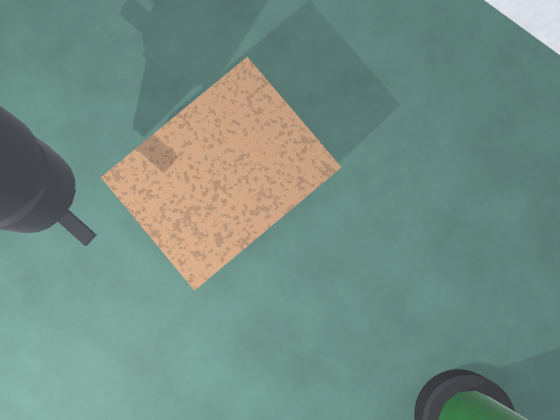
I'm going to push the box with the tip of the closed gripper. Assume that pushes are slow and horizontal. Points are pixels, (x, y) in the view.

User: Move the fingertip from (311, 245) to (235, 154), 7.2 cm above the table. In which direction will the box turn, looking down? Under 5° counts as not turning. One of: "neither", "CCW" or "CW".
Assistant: CCW
